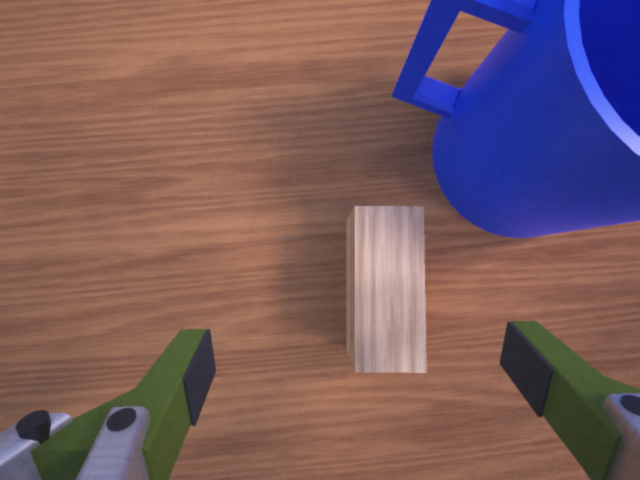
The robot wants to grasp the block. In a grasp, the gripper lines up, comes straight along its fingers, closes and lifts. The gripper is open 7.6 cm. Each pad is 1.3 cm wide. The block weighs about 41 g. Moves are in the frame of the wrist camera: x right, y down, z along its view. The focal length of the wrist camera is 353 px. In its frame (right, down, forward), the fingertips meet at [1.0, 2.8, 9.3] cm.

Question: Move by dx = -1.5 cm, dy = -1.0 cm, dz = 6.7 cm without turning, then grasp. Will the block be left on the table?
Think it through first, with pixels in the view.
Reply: Open fingertips: [224, 281] and [392, 277]
Their height above the table: 1.5 cm
Way in: a finger hits the block at [425, 329].
Answer: Yes.

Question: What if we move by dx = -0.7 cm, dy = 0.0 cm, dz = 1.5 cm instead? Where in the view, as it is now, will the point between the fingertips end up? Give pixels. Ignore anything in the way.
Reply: [329, 331]

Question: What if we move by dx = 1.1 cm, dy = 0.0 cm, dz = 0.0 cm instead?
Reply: [401, 346]

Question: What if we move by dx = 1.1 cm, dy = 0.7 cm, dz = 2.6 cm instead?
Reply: [382, 343]

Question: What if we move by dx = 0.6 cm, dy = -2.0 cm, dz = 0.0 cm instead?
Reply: [383, 269]
